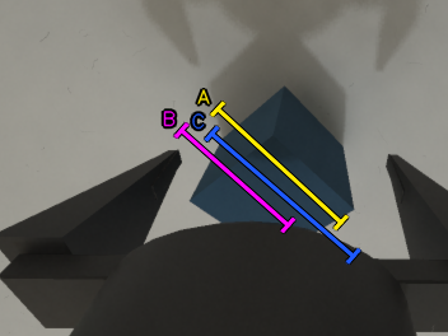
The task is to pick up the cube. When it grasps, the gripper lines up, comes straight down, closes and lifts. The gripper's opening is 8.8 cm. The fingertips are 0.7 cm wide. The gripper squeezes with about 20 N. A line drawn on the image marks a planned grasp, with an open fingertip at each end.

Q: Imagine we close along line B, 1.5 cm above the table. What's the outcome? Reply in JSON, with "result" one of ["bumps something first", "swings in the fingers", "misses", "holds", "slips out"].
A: {"result": "holds"}
